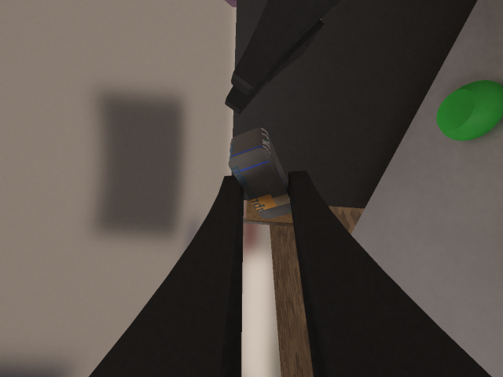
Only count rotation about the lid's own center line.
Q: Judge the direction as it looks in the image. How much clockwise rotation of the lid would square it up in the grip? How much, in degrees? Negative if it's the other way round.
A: 17.6
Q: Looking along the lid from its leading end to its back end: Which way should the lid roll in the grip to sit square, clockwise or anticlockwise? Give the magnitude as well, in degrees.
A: Anticlockwise, 17.6 degrees
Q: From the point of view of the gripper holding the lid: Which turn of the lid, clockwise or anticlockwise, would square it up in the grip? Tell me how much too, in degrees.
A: Clockwise, 17.6 degrees
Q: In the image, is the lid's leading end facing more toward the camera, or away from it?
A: Away
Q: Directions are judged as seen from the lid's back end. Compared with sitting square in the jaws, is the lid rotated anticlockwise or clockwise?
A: Anticlockwise
